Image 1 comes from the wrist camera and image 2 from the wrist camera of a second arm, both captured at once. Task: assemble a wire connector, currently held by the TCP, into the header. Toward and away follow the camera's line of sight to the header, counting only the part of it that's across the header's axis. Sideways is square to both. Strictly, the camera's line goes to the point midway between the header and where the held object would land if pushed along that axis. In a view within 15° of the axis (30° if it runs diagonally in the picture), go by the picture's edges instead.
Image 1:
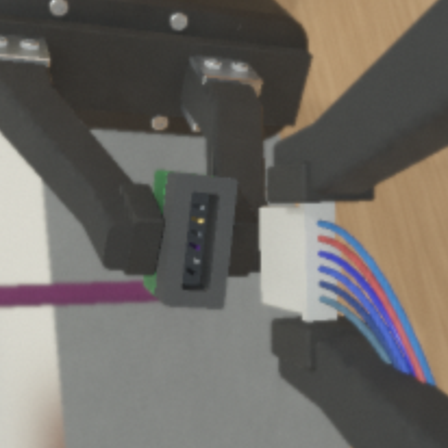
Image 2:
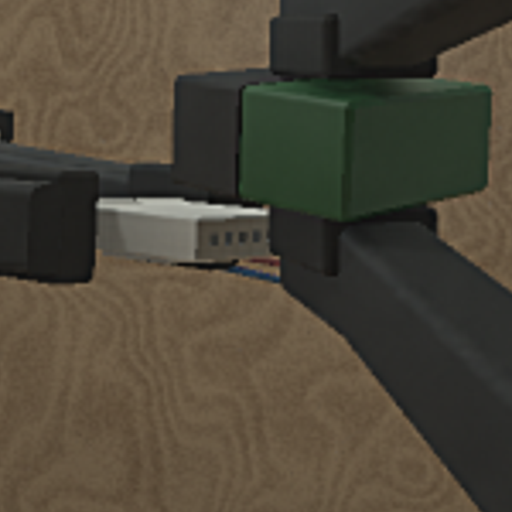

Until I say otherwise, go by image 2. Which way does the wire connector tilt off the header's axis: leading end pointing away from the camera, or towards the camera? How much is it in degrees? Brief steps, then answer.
Leading end at (249, 237)
20 mm back along its center line: (124, 222)
If it were straight, that would be at (132, 207)
The difference has a component of 5.8 px towards the camera
At about 5.91 px/mm, that's 5.8 / 5.91 = 1.0 mm
Its tail end leans asin(1.0 / 20) = 3° that way, so its leading end points away from the camera
Answer: 3° away
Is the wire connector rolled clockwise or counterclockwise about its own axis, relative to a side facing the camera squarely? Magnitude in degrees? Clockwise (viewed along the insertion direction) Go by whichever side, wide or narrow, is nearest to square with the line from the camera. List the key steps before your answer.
Across its leading end, its midline runs from (248, 259) to (250, 215)
Square to the camera, that would run from (247, 259) to (252, 215)
So it's rolled about 7° clockwise
Answer: 7° clockwise
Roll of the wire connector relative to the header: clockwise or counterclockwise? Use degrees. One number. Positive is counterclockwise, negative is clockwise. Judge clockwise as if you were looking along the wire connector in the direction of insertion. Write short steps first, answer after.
Across its leading end, its midline runs from (248, 259) to (250, 215)
Matched to the header, that would run from (250, 258) to (249, 215)
So it's rolled about 7° counterclockwise
Answer: +7
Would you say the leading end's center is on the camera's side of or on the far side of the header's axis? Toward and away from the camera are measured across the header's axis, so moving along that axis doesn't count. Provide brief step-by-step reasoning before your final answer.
Image 2: leading end at (249, 237), header at (252, 120)
Image 1: leading end at (272, 254), header at (200, 242)
Let g be the gap along the axis, d the offset away from image 2's camera, and s the offset downward in image 2
s ≈ 13.0 mm
In image 2 it looks -2.0 mm out along the axis: 0.74 g - 0.67 d + 0.04 s = -2.0
In image 1 it looks -3.7 mm across the axis (down is positive): 0.81 d - 0.58 s = -3.7
Solving: g = 0.9 mm, d = 4.7 mm
Answer: Far side
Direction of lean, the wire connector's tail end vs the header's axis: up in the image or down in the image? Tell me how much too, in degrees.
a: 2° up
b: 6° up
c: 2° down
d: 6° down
d
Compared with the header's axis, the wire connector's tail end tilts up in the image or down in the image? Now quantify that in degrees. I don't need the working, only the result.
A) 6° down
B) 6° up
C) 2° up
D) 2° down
A
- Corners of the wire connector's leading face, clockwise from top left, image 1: (258, 207), (283, 206), (285, 301), (261, 303)
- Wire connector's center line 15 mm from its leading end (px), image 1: (305, 259)
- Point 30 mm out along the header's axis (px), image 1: (243, 262)
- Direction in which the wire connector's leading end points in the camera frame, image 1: [-0.36, 0.02, 0.93]
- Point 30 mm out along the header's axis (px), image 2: (80, 89)
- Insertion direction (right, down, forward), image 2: [0.75, 0.09, -0.66]
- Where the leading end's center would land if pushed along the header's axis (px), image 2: (255, 238)
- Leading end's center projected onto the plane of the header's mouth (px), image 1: (270, 254)
